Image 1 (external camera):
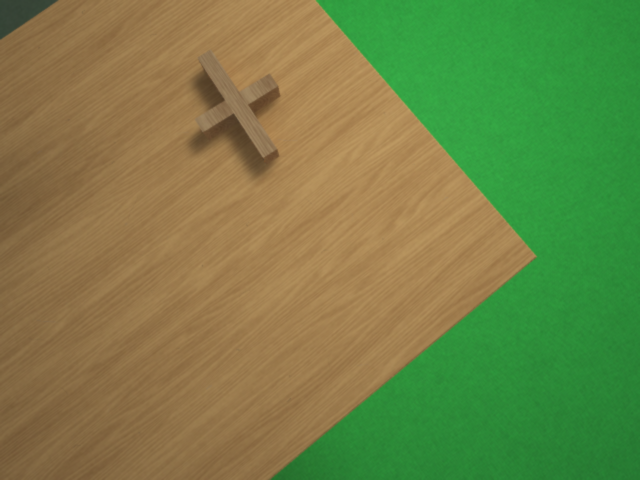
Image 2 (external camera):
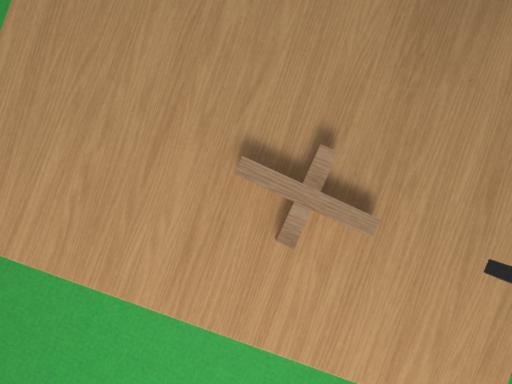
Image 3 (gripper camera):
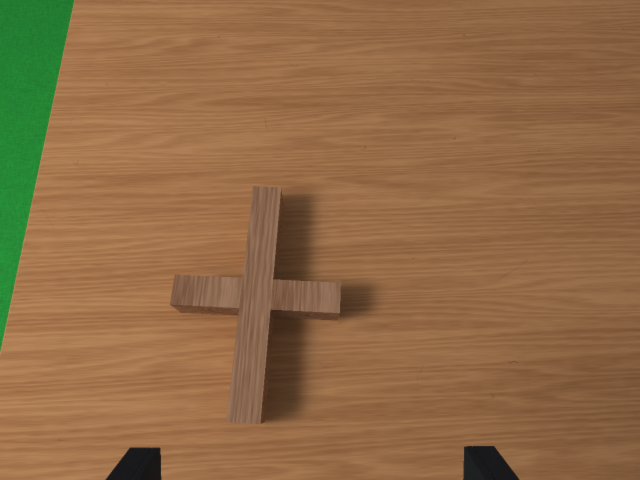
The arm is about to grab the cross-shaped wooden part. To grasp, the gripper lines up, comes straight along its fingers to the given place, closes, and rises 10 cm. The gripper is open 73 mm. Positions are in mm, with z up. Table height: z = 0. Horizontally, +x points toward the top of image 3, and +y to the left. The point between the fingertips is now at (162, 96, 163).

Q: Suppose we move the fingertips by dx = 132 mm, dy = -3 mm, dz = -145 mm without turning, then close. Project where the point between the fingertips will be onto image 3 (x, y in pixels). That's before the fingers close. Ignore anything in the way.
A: (318, 219)

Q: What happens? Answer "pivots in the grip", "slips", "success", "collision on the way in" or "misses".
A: collision on the way in
